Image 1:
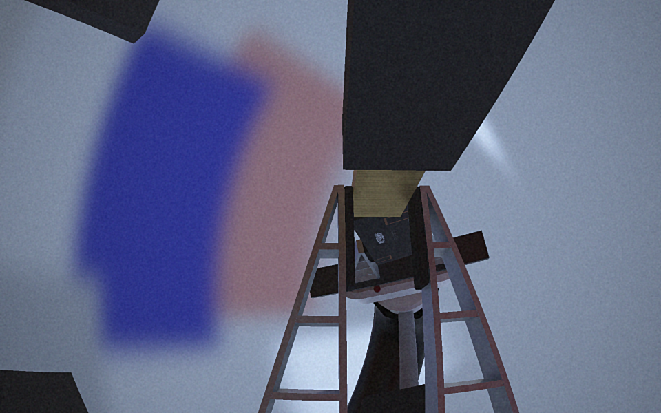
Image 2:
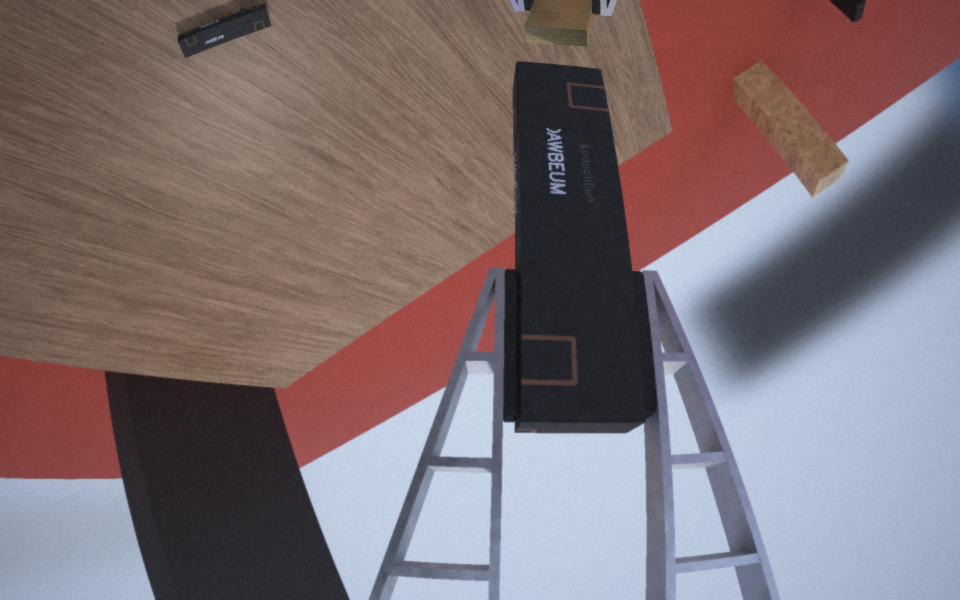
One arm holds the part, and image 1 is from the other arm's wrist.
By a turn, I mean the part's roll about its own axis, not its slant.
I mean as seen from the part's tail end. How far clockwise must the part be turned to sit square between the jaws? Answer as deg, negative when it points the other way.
-4

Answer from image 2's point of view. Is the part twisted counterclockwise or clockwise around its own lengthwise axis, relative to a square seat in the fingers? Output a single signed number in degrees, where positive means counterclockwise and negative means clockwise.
-4
